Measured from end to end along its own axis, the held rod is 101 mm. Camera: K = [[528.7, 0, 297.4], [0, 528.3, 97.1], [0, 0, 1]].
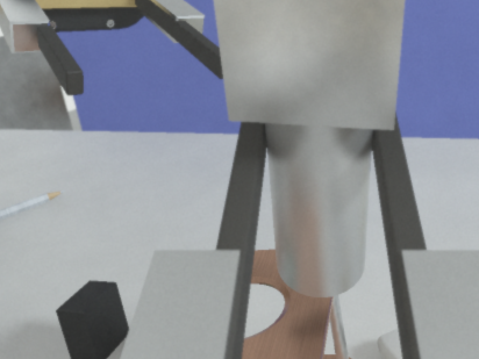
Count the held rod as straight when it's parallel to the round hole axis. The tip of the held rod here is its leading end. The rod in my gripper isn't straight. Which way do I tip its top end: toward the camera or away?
Away from the camera.
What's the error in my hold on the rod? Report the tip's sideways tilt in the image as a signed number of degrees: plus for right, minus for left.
-4°
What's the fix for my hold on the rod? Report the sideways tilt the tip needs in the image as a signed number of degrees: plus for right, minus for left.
4°
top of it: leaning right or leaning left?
right
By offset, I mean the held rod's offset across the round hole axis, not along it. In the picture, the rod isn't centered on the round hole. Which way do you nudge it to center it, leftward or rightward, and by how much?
Leftward, 28.7 mm
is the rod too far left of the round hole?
no
